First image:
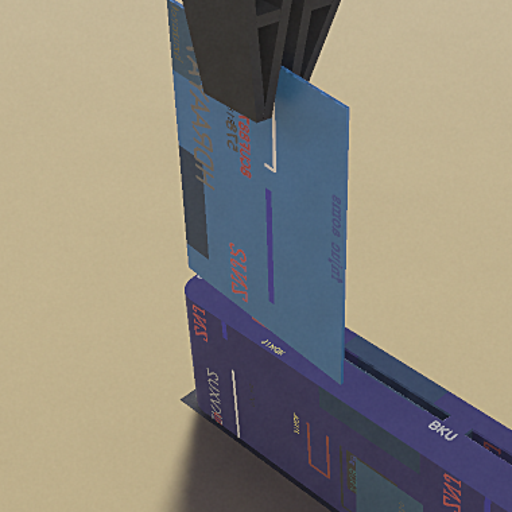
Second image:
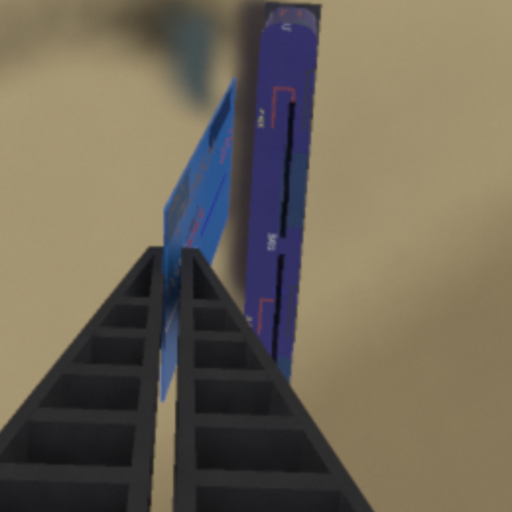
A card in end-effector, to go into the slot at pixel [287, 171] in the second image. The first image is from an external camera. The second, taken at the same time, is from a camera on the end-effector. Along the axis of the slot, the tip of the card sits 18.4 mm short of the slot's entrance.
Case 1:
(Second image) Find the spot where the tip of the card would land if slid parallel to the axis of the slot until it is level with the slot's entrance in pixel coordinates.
(236, 132)
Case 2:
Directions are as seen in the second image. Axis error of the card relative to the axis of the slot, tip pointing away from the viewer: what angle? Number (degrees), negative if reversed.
-6
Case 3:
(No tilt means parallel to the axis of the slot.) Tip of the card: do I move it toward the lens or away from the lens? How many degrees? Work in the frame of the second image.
Away from the lens, 6°
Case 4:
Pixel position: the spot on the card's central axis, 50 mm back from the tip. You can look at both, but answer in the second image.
(198, 226)
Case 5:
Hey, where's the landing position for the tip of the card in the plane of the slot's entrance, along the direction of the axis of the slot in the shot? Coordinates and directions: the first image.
(266, 376)
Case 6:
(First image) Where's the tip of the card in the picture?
(262, 323)
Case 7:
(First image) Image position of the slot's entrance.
(360, 363)
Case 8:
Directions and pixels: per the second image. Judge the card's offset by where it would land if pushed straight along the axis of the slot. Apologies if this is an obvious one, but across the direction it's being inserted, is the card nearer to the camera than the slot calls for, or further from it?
nearer
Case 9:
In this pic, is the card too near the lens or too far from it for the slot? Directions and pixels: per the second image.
Too near
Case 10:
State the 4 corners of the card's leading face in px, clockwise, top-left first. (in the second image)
(233, 80), (235, 81), (228, 212), (226, 212)
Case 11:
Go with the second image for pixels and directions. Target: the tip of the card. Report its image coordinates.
(230, 149)
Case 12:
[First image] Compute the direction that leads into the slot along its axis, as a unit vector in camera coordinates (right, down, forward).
[0.12, 0.79, 0.59]
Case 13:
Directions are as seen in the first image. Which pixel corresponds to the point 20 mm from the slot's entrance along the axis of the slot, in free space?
(359, 304)
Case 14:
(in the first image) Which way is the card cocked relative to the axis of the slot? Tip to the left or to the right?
left
